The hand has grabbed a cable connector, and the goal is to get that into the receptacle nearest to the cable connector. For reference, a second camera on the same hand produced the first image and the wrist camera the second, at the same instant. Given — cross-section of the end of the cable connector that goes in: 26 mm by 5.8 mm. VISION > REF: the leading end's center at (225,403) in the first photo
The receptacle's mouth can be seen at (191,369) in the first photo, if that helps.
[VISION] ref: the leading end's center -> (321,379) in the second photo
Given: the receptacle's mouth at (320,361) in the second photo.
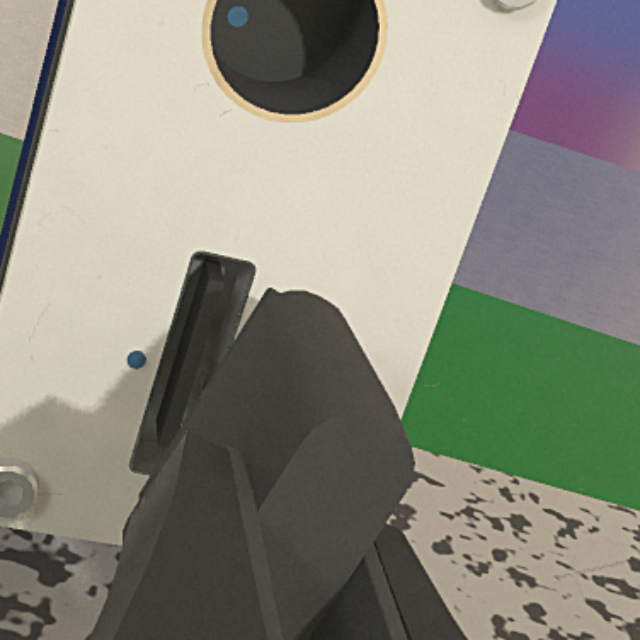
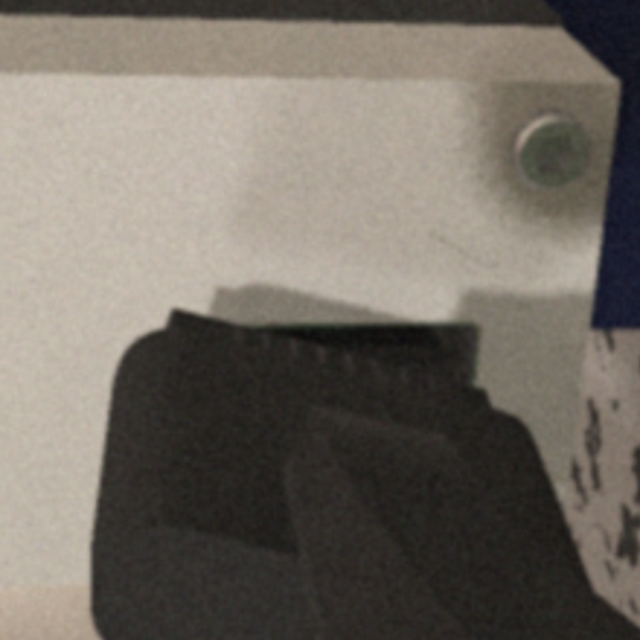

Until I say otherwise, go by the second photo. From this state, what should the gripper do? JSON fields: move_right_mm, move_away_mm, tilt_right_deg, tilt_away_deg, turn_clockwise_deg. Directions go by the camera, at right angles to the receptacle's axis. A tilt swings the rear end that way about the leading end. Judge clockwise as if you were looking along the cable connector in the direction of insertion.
{"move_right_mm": 0.3, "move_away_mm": 3.0, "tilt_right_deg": 3, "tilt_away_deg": 1, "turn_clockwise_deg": -15}
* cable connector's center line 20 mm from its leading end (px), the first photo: (252,511)
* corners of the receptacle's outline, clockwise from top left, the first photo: (195,252), (254,265), (186,479), (130,469)
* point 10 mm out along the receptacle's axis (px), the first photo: (197,418)
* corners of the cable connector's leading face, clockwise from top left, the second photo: (171,304), (488,388), (463,449), (150,370)
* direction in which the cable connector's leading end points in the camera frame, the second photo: [-0.09, -0.32, 0.94]
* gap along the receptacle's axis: 8 mm
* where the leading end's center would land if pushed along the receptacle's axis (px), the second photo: (308,331)
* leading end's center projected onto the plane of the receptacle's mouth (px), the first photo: (218,365)

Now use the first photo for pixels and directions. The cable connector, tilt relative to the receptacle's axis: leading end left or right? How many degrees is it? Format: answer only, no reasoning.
2° left
